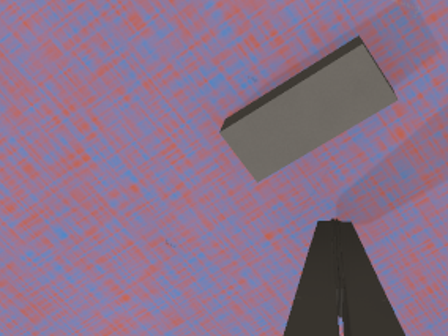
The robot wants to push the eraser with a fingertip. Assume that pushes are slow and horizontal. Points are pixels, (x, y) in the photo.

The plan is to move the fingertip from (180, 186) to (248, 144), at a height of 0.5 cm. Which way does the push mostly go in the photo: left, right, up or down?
right

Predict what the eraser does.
It slides along with almost no turn.
